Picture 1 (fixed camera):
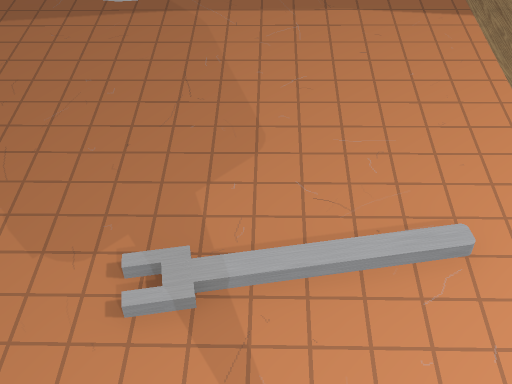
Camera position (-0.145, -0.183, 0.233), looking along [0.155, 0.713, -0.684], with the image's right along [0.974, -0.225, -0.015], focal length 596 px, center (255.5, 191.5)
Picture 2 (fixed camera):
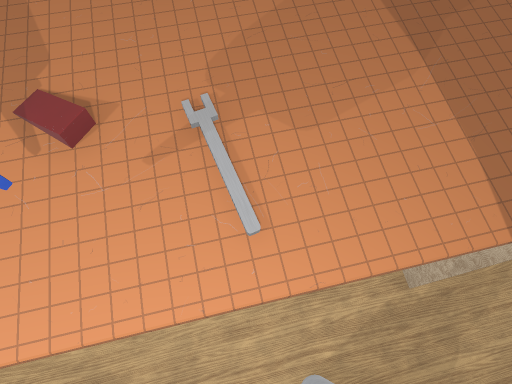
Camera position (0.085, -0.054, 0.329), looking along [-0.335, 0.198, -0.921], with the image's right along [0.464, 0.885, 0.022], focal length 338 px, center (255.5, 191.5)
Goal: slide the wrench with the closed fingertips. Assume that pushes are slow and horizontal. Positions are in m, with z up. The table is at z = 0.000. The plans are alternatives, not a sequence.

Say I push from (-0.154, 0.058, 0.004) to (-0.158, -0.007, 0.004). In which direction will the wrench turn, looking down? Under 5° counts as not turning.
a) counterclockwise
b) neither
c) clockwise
a

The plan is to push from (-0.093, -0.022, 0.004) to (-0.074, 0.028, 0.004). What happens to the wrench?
It slides, and turns counterclockwise by about 25° (seen from above).

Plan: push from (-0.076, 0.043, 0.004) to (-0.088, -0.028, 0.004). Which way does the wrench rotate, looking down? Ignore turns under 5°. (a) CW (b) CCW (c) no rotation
a

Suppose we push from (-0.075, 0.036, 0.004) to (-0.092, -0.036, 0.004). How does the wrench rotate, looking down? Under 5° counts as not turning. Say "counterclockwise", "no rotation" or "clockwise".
clockwise

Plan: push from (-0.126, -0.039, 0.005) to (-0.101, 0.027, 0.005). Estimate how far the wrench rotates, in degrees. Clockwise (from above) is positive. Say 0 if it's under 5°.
22

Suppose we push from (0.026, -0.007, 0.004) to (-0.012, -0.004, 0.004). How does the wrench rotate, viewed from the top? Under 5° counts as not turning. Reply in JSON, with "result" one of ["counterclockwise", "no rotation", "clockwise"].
{"result": "no rotation"}

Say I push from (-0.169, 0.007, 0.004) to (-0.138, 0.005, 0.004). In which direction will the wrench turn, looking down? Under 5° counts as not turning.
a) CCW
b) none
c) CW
b

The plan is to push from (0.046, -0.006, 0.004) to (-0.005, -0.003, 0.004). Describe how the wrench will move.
It slides along with almost no turn.

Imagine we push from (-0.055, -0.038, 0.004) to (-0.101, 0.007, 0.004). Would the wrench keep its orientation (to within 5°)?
Yes
